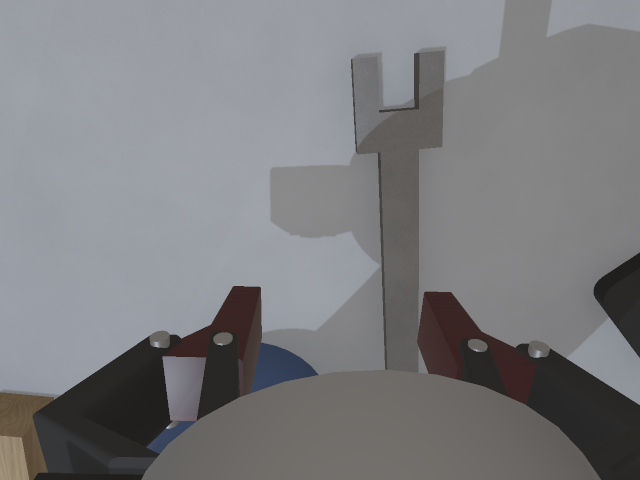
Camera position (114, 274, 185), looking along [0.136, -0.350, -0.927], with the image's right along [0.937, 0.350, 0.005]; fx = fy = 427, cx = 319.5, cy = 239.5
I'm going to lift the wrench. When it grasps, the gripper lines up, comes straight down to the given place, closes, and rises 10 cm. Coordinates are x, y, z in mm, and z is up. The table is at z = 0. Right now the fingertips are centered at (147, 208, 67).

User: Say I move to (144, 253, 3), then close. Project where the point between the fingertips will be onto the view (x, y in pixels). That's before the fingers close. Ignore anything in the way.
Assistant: (367, 146)

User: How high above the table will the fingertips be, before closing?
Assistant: 3 mm

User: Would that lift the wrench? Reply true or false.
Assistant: false

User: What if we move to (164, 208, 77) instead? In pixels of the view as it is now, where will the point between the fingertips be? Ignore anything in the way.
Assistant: (394, 350)

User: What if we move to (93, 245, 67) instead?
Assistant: (208, 146)

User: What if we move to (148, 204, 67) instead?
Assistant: (341, 326)

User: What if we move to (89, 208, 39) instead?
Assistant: (189, 226)
